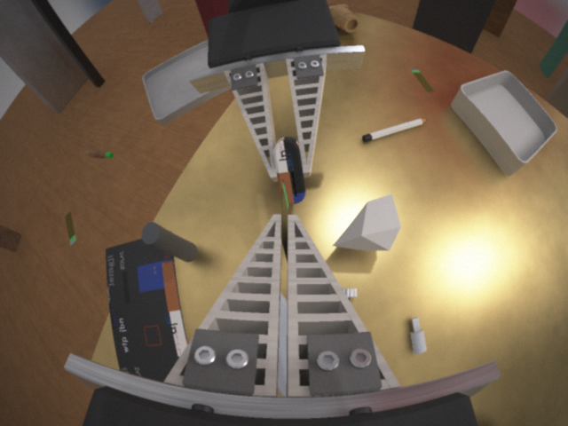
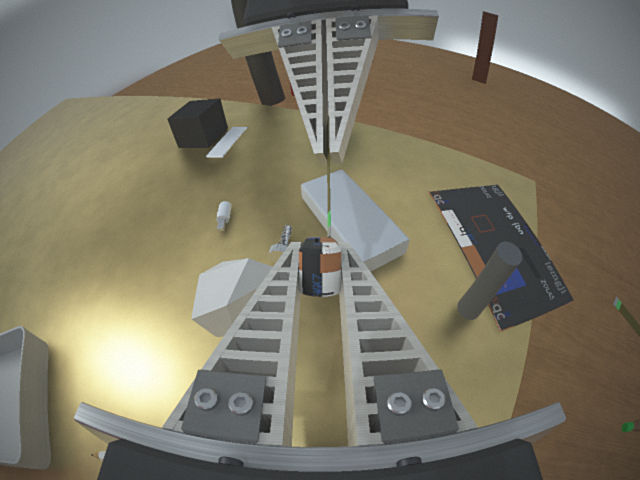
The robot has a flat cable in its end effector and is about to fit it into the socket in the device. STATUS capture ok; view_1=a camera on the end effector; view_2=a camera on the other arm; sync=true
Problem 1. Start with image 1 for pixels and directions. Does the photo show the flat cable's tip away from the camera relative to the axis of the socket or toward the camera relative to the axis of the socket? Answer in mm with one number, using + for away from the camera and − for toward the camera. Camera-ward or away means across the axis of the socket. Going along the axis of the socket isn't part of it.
+3.3
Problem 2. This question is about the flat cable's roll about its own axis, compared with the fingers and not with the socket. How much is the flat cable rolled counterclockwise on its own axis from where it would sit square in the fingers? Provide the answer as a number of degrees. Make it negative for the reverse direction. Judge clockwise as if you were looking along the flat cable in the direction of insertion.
+12
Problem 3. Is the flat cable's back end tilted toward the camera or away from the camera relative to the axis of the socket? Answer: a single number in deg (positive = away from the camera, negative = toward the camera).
+9
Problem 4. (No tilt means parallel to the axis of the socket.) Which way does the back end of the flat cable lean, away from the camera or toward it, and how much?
Away from the camera, 9 degrees.
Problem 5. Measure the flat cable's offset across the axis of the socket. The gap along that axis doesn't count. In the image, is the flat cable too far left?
Yes
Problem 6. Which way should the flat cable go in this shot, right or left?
It should go right.
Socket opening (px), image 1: (293, 184)
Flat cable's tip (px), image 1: (285, 189)
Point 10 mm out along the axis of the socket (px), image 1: (293, 189)
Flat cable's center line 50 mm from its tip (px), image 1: (284, 247)
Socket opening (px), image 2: (316, 240)
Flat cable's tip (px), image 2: (329, 236)
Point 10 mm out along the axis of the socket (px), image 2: (316, 215)
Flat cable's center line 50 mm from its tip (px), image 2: (327, 126)
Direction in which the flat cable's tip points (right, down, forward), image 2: [0.00, 1.00, -0.05]
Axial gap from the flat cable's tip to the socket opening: 1.3 mm
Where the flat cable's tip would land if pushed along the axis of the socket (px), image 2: (329, 239)
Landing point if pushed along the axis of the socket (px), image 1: (285, 189)
